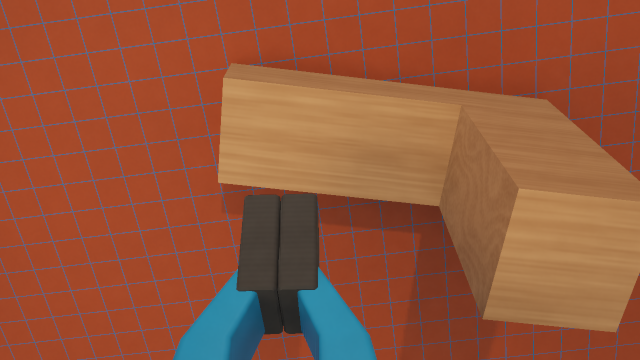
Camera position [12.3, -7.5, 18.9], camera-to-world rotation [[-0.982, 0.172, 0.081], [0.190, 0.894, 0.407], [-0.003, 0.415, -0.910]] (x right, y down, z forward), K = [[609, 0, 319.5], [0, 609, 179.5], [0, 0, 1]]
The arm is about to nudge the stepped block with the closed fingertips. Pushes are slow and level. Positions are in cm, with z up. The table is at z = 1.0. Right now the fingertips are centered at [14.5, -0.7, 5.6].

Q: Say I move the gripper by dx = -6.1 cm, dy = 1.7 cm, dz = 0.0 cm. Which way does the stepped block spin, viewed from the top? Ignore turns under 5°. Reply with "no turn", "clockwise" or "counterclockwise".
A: counterclockwise

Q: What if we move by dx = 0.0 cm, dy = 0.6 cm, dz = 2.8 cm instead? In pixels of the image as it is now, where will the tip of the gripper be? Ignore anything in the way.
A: [281, 306]

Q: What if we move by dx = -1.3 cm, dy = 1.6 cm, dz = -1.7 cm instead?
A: [342, 232]

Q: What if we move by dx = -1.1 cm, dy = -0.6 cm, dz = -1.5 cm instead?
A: [324, 166]
